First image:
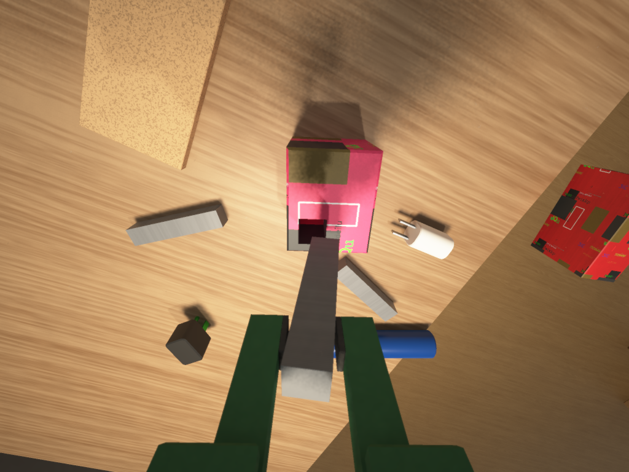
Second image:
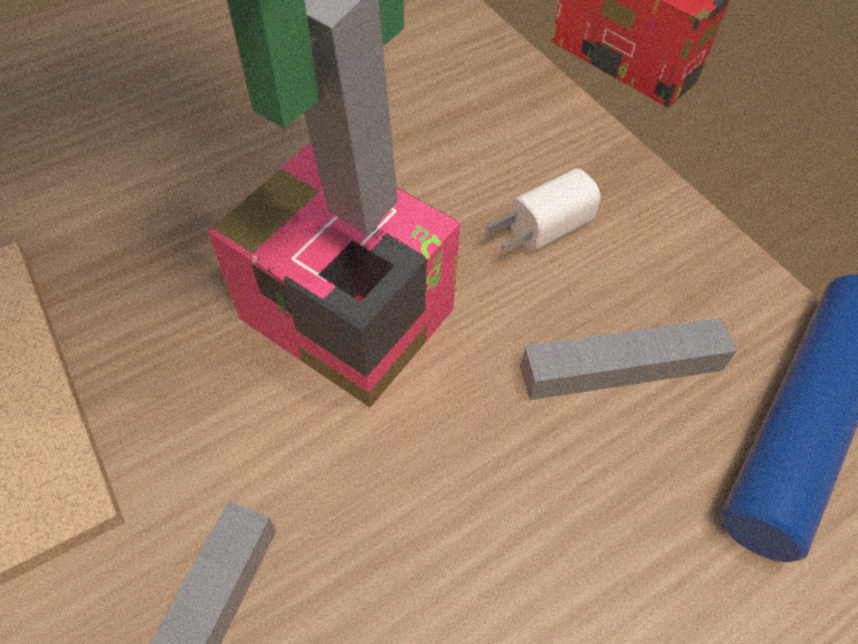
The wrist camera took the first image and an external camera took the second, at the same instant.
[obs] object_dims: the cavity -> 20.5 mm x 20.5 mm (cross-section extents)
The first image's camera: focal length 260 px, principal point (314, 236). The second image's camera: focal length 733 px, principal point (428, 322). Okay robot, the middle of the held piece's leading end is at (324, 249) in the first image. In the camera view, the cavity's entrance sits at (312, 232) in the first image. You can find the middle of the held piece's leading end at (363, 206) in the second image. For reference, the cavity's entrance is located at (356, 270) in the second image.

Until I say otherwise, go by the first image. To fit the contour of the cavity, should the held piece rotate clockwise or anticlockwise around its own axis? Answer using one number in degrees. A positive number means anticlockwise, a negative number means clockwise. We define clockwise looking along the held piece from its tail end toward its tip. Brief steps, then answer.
Across its tip, its midline runs from (311, 248) to (338, 250)
Matched to the cavity, that would run from (311, 248) to (338, 250)
So it's rolled about 0°
=> 0
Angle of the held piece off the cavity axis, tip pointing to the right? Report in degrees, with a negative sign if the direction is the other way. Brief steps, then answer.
Tip at (324, 249)
50 mm back along its center line: (317, 305)
If it were straight, that would be at (329, 302)
The difference has a component of 12.9 px to the left
At about 2.14 px/mm, that's 12.9 / 2.14 = 6.0 mm
Its tail end leans asin(6.0 / 50) = 7° that way, so its tip points to the right
=> 7
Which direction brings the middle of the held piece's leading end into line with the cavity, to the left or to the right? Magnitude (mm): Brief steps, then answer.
Tip at (324, 249), cavity at (312, 232)
Gap along the axis ≈ 27.3 mm
Pushed straight in, it lands at (323, 231)
Its miss has a component of 11.0 px to the right
Scale that way ≈ 1.37 px/mm
Offset = 11.0 / 1.37 = 8.0 mm
=> 8.0 mm left
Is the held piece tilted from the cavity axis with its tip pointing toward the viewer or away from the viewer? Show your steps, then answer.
If it were straight, the held piece would be seen about 30° from end-on
It's seen about 32° from end-on
Its tail end leans 32 - 30 = 2° away from the viewer, so its tip points toward the viewer
=> toward
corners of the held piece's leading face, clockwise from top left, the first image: (312, 236), (339, 239), (337, 261), (311, 259)
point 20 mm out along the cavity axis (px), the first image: (312, 245)
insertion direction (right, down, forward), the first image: [-0.01, -0.45, 0.89]
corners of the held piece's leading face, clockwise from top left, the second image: (359, 178), (398, 201), (367, 236), (328, 211)
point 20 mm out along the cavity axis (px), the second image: (352, 235)
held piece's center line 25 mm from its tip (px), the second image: (355, 160)
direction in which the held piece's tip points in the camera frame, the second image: [0.02, 0.44, 0.90]
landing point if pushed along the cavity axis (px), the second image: (367, 255)
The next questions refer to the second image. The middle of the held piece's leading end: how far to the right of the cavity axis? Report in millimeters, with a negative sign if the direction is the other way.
4.6
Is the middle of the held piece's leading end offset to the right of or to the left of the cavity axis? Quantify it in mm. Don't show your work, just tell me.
4.6 mm right
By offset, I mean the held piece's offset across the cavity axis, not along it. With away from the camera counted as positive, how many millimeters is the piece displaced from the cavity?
6.6 mm
